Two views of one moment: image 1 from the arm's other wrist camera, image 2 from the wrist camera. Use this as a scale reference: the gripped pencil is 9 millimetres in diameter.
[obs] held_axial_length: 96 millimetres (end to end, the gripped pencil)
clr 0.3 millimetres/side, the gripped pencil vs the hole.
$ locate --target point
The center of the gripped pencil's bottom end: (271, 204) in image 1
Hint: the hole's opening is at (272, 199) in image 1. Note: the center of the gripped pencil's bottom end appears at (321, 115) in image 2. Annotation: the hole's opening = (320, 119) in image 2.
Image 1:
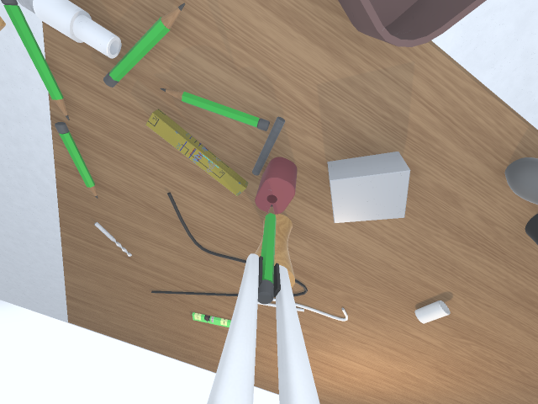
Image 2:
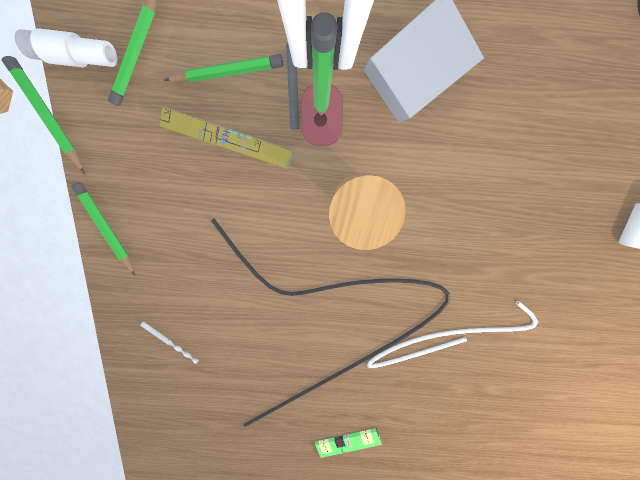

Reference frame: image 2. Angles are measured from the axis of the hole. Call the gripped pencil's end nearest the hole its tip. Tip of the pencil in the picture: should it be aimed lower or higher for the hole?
higher
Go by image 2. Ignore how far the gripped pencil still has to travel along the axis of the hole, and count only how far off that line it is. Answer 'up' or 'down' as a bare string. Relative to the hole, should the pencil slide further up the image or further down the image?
down
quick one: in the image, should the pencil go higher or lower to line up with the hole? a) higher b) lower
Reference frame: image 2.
b
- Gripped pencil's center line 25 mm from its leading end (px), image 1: (270, 221)
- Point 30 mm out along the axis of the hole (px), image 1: (267, 222)
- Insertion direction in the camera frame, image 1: [0.15, -0.62, 0.77]
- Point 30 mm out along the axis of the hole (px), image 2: (320, 114)
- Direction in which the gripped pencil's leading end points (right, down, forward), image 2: [0.00, -0.12, 0.99]
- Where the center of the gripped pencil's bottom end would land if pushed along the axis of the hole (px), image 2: (321, 116)
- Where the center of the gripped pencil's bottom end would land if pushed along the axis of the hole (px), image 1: (273, 198)
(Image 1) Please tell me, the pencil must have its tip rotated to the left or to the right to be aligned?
To the right.
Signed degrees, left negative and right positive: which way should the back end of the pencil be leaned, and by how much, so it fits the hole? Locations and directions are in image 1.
-4°
